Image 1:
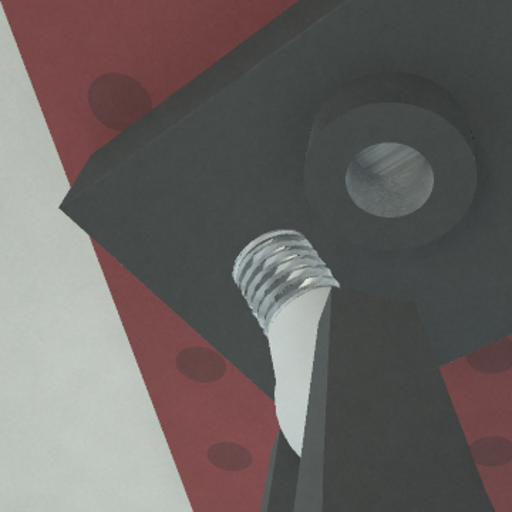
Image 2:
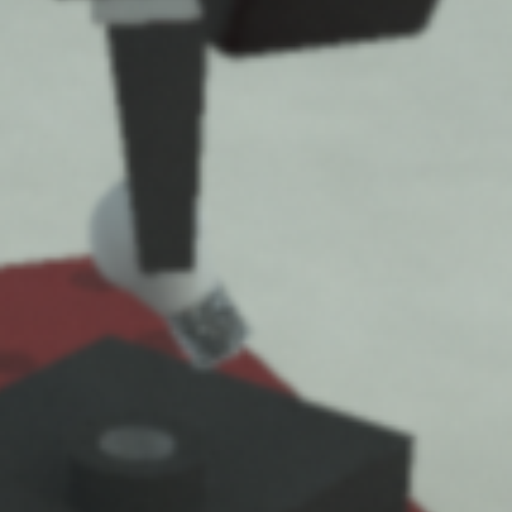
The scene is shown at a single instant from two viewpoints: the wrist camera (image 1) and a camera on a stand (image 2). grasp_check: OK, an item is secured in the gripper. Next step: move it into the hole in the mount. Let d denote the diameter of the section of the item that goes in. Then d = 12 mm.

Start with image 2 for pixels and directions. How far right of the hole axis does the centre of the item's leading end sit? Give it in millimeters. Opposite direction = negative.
14
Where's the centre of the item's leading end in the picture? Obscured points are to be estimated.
(224, 349)
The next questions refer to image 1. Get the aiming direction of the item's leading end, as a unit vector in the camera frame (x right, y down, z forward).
[-0.48, -0.68, 0.55]
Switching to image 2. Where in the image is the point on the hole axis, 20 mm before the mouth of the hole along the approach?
(142, 337)
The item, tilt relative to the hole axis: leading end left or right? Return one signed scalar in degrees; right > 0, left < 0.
35
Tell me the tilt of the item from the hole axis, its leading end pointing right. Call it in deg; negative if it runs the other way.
35
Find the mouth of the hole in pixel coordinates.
(137, 443)
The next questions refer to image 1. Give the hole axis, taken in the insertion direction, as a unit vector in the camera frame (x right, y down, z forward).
[0.07, -0.62, 0.78]
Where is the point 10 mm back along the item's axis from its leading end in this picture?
(302, 308)
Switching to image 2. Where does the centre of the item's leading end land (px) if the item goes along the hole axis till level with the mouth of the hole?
(219, 425)
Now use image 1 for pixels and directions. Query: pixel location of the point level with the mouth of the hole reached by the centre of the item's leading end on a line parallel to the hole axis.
(282, 200)
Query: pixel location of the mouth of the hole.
(389, 181)
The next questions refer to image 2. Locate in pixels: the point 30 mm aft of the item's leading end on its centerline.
(132, 210)
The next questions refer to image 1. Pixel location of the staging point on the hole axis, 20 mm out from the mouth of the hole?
(386, 263)
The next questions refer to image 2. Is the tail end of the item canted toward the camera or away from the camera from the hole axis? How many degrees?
away, 1°
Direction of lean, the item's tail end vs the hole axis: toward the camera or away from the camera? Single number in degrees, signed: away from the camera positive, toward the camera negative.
1
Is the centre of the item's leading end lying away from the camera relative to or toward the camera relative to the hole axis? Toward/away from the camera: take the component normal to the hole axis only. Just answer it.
away
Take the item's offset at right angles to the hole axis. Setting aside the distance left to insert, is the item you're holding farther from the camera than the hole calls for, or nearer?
Farther
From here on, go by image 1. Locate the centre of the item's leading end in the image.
(269, 258)
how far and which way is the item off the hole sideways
16 mm left
